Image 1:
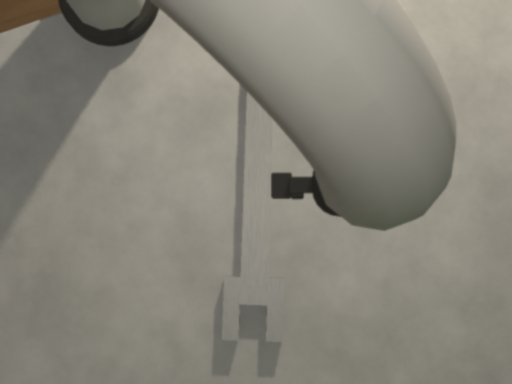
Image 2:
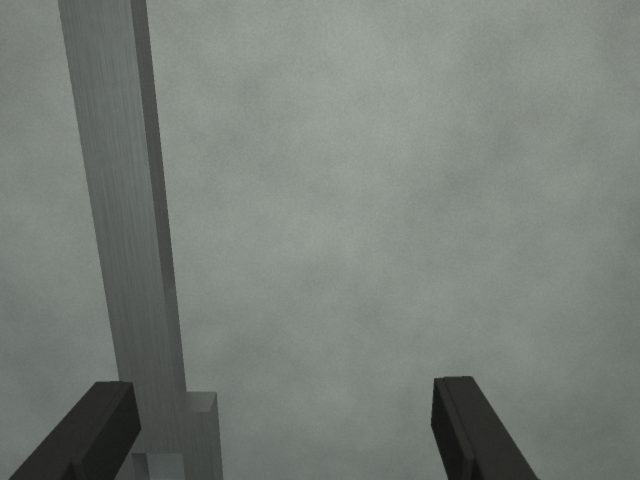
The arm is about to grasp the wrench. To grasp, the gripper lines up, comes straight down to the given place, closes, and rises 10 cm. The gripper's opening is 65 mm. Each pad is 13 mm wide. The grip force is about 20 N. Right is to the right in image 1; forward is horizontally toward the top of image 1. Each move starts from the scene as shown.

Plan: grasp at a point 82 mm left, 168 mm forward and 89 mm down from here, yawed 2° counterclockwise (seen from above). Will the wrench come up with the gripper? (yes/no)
no

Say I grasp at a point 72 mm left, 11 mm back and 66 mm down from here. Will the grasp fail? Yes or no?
Yes

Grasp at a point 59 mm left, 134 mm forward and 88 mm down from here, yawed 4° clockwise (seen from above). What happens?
It swings in the fingers, since they grip too far from its center of mass.
